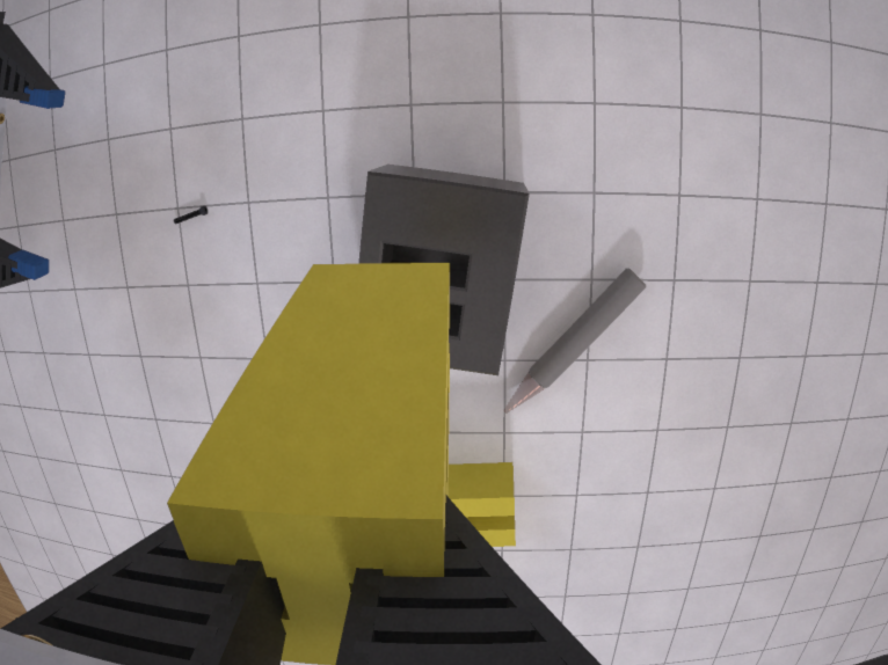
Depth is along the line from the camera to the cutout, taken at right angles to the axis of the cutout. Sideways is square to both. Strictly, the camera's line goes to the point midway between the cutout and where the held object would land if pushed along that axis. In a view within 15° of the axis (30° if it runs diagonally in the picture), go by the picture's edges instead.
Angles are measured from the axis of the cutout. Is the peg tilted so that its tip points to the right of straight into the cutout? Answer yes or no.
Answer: no
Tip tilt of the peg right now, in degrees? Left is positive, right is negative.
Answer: +6.0°
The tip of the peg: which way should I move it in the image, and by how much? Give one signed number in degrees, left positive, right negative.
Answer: -6.0°
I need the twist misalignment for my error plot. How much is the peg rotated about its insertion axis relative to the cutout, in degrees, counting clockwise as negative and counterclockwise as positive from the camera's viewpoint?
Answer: 7.4°
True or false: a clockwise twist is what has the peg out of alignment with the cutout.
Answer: False
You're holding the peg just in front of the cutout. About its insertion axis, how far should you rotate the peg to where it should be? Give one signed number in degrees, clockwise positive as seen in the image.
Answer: +7.4°
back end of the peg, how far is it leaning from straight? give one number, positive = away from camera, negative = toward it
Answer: +3.6°
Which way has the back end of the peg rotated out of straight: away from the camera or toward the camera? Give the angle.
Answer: Away from the camera, 3.6°
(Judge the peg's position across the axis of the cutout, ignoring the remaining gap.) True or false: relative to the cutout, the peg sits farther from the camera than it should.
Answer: False
